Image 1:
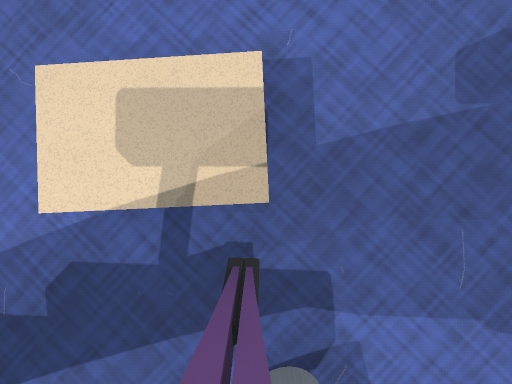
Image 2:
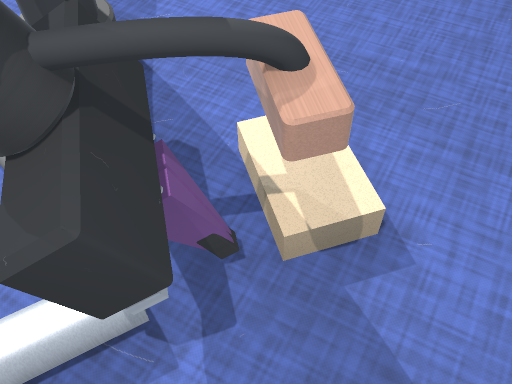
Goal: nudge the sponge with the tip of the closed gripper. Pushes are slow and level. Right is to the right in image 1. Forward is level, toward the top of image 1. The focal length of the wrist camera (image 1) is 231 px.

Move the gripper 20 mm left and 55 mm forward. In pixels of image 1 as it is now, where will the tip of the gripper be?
(204, 155)

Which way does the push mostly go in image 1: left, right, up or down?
up

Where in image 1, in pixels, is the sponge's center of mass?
(163, 140)

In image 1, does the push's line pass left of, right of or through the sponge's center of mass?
Right of it

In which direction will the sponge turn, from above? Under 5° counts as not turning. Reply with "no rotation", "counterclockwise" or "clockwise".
counterclockwise

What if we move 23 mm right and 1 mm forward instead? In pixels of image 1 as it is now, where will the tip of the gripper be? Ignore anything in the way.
(290, 265)

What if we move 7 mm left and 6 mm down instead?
(231, 263)

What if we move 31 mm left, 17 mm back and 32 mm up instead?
(148, 343)

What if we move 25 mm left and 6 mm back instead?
(193, 279)

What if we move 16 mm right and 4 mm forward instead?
(277, 260)
